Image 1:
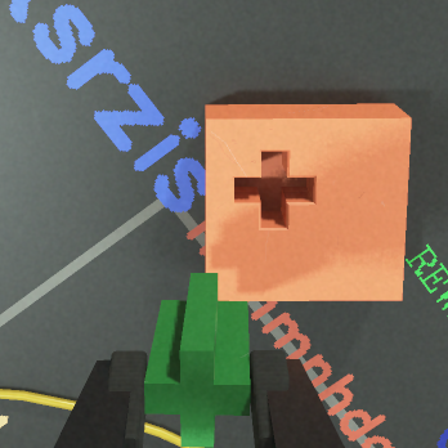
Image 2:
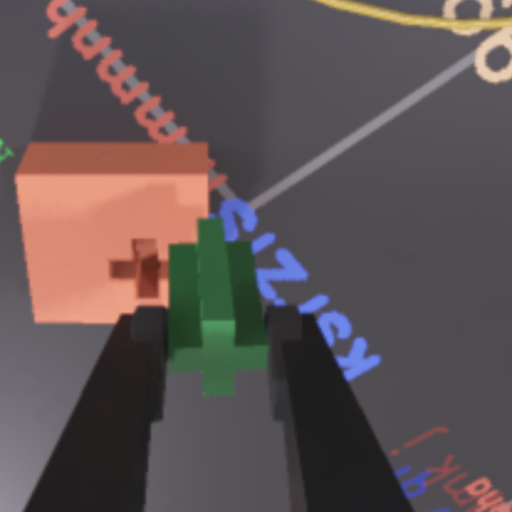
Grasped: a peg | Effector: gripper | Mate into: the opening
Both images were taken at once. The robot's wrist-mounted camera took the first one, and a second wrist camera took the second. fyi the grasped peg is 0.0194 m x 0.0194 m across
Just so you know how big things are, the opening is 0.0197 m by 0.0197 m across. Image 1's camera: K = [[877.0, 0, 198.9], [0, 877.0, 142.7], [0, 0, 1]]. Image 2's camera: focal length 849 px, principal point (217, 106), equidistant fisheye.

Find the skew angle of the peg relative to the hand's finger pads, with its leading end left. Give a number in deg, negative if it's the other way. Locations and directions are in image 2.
+3

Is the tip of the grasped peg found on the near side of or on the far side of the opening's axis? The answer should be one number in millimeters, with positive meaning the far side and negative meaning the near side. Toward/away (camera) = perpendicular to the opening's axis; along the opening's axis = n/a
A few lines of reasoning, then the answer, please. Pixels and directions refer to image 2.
Image 2: leading end at (210, 253), opening at (146, 270)
Image 1: leading end at (204, 313), opening at (274, 190)
Let g be the gap along the axis, d the offset away from image 2's camera, and s the offset to the right in image 2
s ≈ 15.6 mm
In image 2 it looks -5.8 mm out along the axis: 0.56 g + 0.82 d - 0.05 s = -5.8
In image 1 it looks 21.9 mm out along the axis: 0.29 g - 0.89 d - 0.36 s = 21.9
Solving: g = 24.6 mm, d = -22.9 mm
Final answer: -22.9
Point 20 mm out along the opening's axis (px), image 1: (281, 215)
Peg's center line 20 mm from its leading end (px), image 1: (201, 353)
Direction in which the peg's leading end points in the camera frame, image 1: [0.04, -0.22, 0.97]
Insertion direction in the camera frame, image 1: [0.00, -0.23, 0.97]
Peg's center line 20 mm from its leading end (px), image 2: (214, 304)
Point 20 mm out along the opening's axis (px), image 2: (141, 314)
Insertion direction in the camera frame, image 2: [0.00, -0.39, 0.92]
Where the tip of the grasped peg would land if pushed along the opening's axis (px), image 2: (210, 201)
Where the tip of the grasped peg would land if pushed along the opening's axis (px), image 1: (203, 273)
